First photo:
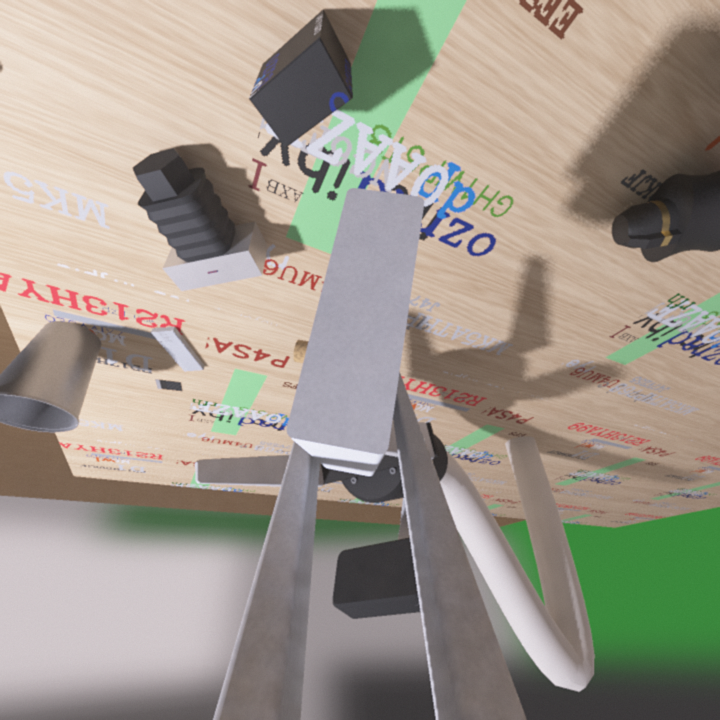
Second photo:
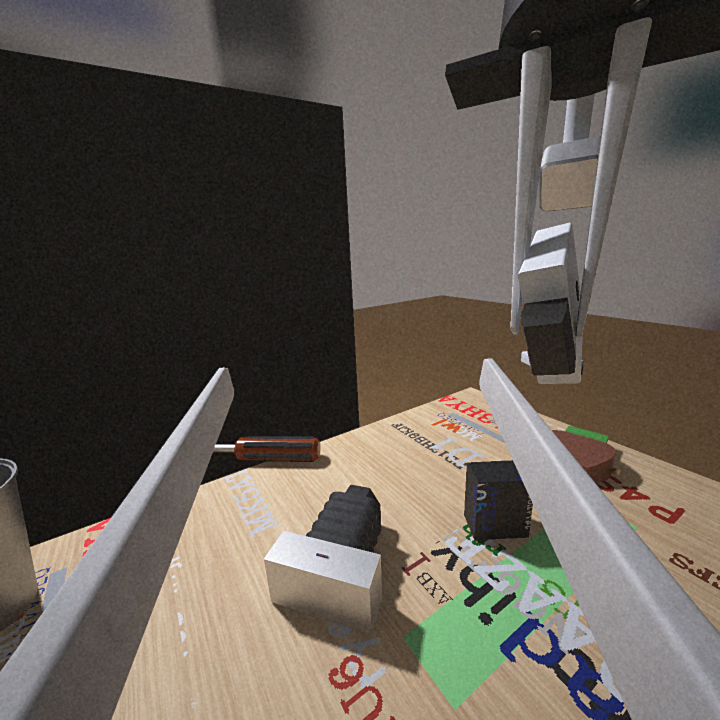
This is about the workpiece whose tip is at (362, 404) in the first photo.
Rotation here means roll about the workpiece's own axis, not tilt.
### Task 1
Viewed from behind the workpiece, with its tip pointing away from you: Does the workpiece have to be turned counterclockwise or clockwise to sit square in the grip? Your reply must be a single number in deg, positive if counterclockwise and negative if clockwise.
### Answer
+12.3
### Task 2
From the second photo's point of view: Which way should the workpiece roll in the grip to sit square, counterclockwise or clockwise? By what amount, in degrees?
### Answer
12.3° clockwise
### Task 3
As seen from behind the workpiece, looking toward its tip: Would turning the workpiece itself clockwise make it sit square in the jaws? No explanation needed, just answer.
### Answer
No
